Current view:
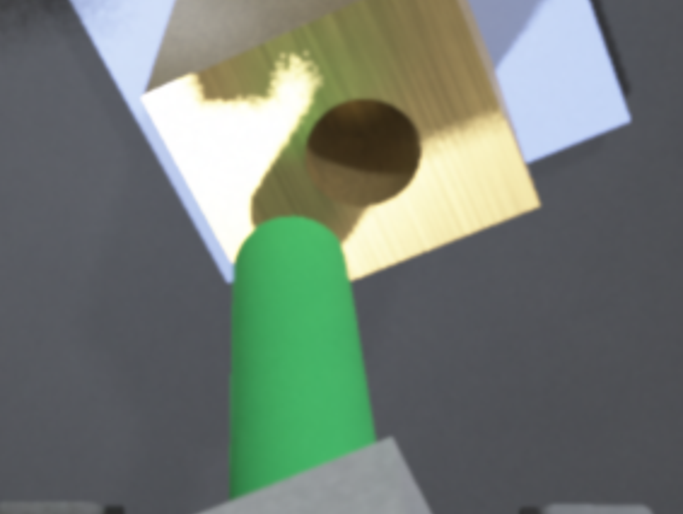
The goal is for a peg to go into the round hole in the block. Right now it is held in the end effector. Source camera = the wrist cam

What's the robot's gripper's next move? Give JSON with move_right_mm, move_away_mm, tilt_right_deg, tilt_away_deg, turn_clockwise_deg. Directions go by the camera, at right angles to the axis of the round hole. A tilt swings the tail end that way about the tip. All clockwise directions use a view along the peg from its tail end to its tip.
{"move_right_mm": 7.4, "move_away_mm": -8.7, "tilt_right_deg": -3, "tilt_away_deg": 2, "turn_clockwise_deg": 0}
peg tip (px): [290, 269]
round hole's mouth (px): [363, 154]
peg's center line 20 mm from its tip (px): [297, 371]
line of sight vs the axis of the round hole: 23°
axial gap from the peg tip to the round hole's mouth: 8.1 mm
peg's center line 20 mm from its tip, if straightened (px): [285, 379]
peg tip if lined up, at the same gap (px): [365, 188]
